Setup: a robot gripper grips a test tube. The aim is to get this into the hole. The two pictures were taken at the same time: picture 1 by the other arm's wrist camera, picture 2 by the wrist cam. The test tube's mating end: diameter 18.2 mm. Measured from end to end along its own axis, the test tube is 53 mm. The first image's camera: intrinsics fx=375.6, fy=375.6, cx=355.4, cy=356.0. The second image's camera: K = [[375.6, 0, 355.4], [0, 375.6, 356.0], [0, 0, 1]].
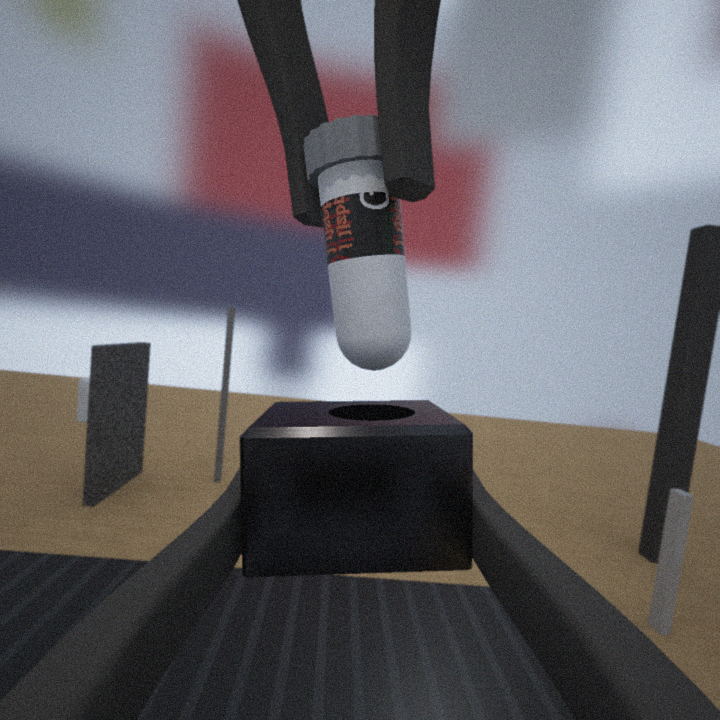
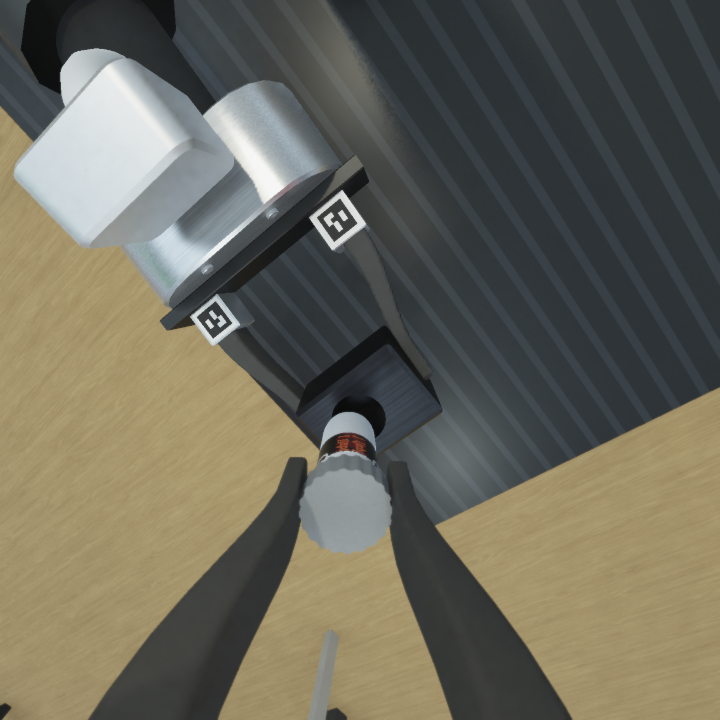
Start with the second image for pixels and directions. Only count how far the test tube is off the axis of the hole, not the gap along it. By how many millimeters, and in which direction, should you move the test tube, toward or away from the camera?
2.0 mm away from the camera

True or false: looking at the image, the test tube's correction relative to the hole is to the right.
True

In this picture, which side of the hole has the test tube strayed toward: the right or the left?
It has strayed toward the left.

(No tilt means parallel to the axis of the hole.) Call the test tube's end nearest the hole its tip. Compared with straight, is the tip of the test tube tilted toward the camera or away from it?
The tip is tilted 7° away from the camera.

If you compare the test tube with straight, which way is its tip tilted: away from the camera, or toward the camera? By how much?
Away from the camera, 7 degrees

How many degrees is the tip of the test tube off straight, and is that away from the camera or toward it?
7°, away from the camera
